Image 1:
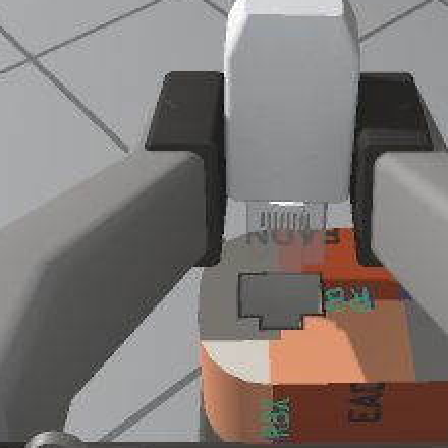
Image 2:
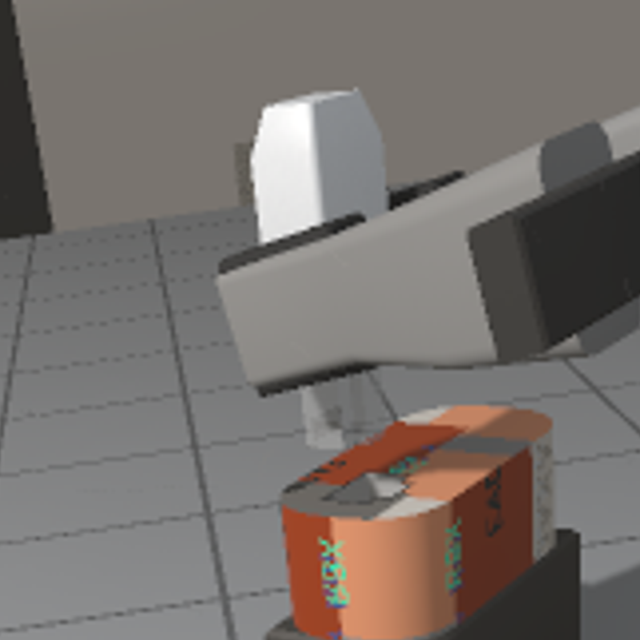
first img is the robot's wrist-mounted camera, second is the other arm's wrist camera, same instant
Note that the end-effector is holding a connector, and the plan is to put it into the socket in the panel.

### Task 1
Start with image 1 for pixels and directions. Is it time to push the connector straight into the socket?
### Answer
Not yet. Move the connector 1 mm to the left and 3 mm nearer to the camera. Then slide it straight in.
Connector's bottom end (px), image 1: (284, 247)
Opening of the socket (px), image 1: (280, 294)
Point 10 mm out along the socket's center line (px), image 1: (281, 251)
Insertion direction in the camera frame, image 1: [-0.01, 0.82, 0.57]
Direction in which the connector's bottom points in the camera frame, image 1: [-0.03, 0.84, 0.55]
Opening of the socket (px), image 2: (367, 487)
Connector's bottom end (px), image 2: (347, 439)
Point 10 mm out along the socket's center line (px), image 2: (361, 421)
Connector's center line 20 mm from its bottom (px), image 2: (332, 298)
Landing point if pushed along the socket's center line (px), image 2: (351, 484)
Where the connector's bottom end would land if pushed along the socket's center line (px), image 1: (284, 276)
